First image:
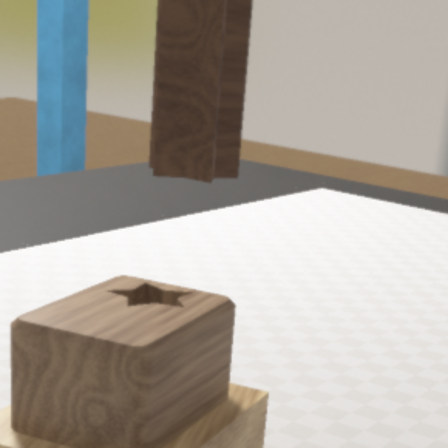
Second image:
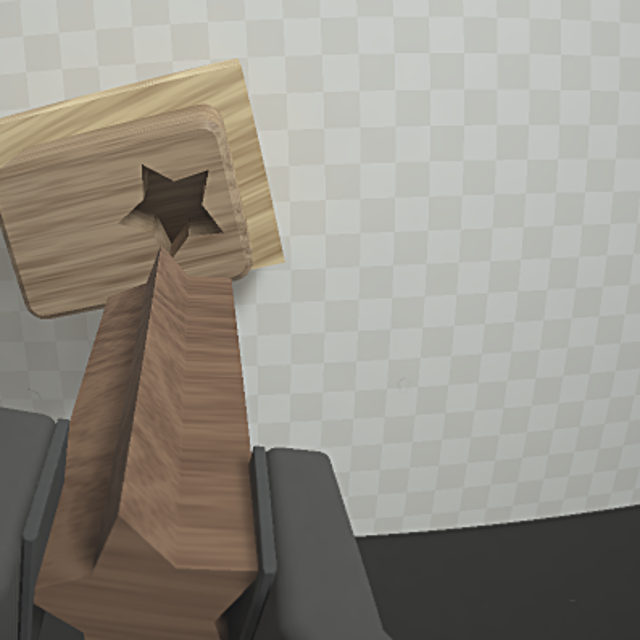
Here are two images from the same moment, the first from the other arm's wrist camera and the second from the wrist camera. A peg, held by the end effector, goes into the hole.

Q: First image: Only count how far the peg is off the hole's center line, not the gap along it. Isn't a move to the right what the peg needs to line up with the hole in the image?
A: No
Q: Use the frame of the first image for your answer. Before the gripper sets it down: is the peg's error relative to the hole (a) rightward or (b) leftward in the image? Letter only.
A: a
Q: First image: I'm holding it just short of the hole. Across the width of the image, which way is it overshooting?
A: To the right.
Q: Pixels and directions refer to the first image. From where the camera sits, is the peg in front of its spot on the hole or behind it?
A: in front
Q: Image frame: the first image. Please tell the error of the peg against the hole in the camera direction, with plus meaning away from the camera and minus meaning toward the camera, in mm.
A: -4.8 mm
